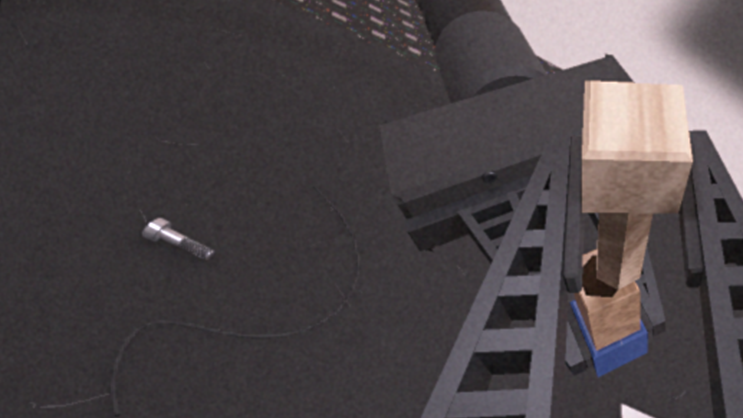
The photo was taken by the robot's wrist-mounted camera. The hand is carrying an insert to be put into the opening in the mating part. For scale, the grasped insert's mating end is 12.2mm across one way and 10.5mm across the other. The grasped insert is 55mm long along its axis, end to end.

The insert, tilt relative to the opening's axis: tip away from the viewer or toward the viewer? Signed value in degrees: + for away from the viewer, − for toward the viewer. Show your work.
If it were straight, the insert would be seen about 27° from end-on
It's seen about 26° from end-on
Its tail end leans 27 - 26 = 1° toward the viewer, so its tip points away from the viewer
Answer: +1

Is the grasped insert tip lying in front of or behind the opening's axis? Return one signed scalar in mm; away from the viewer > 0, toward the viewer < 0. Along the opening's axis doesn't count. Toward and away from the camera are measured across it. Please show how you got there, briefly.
Tip at [618, 266], opening at [602, 275]
Gap along the axis ≈ 0.7 mm
Pushed straight in, it lands at [618, 267]
Its miss has a component of 5.7 px away from the viewer
Scale that way ≈ 3.71 px/mm
Offset = 5.7 / 3.71 = 1.5 mm
Answer: +1.5

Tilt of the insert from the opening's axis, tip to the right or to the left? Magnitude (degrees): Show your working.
Tip at [618, 266]
50 mm back along its center line: [634, 133]
If it were straight, that would be at [606, 130]
The difference has a component of 27.2 px to the right
At about 5.92 px/mm, that's 27.2 / 5.92 = 4.6 mm
Its tail end leans asin(4.6 / 50) = 5° that way, so its tip points to the left
Answer: 5° left

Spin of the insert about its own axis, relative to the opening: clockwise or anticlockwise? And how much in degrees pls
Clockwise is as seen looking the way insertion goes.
23° clockwise
